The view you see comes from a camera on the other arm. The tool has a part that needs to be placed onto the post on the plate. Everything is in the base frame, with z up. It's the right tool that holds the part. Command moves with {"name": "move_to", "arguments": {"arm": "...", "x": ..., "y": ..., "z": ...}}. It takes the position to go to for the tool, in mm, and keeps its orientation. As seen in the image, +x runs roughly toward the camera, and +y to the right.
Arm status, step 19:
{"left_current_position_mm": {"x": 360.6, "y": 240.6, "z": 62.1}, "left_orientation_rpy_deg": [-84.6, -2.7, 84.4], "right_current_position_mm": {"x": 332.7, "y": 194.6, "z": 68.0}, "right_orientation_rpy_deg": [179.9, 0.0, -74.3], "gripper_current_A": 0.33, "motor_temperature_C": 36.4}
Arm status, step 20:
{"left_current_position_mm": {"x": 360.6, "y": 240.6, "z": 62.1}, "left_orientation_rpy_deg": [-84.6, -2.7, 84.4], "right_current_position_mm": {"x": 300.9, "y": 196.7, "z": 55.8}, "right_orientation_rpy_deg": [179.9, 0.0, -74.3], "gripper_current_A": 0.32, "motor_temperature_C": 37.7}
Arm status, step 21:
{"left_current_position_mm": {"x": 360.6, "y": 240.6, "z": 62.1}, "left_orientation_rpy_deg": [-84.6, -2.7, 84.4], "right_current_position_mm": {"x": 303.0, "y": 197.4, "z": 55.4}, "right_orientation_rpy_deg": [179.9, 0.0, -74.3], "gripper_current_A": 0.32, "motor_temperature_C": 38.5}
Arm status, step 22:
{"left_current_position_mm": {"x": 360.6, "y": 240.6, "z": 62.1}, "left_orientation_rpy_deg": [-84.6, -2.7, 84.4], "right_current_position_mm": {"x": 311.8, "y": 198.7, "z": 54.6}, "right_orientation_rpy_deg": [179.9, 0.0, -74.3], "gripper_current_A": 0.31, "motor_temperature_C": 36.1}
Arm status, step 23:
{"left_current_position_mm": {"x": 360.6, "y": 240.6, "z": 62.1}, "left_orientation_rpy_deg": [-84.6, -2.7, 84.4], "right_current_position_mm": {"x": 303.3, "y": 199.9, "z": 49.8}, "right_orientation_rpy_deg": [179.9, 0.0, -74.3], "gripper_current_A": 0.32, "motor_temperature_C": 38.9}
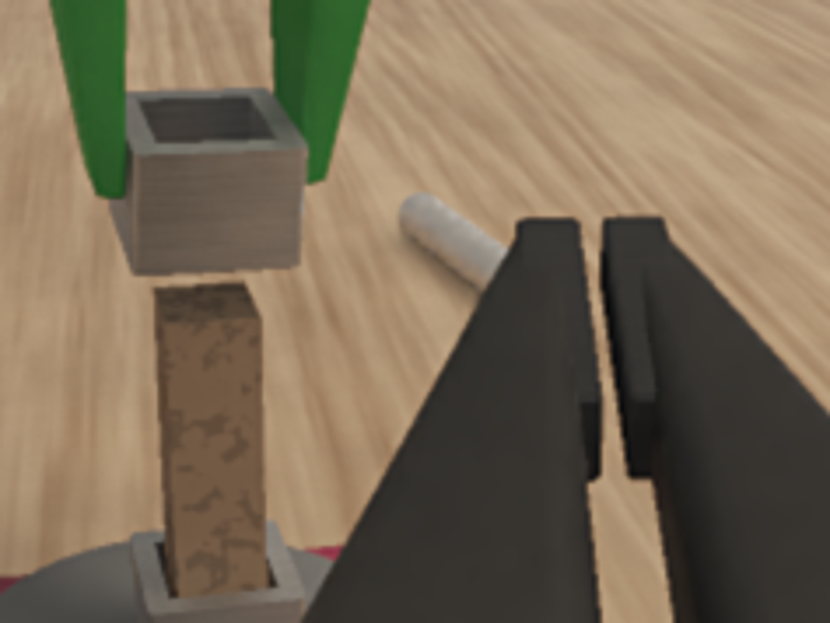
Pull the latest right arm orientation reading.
[179.9, 0.0, -74.3]
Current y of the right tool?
199.9 mm
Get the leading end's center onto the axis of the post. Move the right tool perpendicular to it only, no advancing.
{"name": "move_to", "arguments": {"arm": "right", "x": 305.8, "y": 200.6, "z": 49.8}}
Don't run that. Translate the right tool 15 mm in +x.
{"name": "move_to", "arguments": {"arm": "right", "x": 318.3, "y": 199.9, "z": 49.8}}
